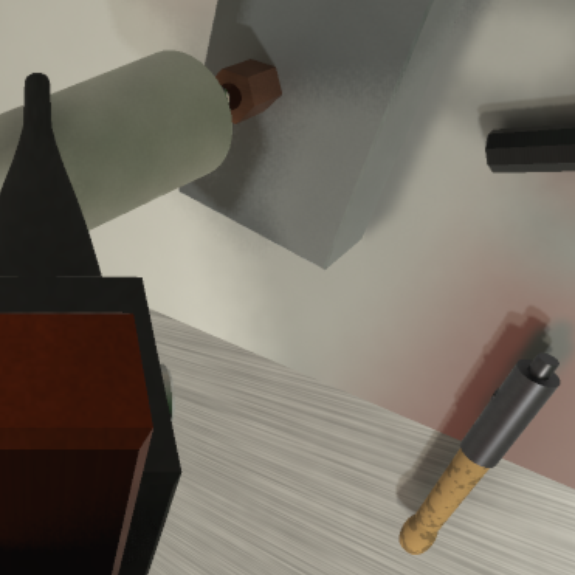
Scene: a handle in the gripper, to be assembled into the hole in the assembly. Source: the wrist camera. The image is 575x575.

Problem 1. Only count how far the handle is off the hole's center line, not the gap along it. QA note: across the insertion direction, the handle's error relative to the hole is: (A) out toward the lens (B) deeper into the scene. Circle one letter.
B
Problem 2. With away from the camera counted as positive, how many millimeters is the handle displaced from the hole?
0.8 mm
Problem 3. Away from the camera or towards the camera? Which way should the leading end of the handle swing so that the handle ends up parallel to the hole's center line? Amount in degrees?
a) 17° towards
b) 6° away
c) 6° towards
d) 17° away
b
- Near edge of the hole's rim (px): [240, 92]
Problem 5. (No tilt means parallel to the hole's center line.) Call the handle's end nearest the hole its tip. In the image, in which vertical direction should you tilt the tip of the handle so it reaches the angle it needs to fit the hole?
Down
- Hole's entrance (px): [229, 96]
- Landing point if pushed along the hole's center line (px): [225, 94]
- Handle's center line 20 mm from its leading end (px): [165, 120]
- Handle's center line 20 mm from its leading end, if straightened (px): [171, 115]
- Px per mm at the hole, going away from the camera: 3.4
